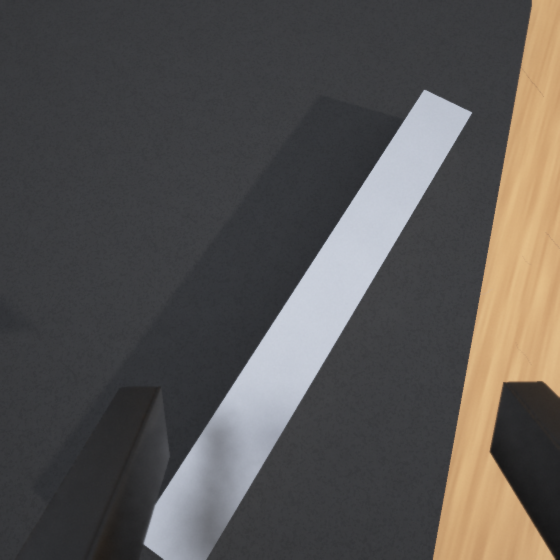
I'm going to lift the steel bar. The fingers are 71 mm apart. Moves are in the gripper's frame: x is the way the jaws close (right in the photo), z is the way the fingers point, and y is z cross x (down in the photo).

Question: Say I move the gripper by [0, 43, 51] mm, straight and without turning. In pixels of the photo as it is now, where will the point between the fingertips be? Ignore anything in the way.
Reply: [311, 425]

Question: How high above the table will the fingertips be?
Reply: 10 mm

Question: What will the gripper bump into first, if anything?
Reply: The steel bar

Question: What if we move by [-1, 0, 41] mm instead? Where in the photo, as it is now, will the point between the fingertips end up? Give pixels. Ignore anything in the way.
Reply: [311, 331]
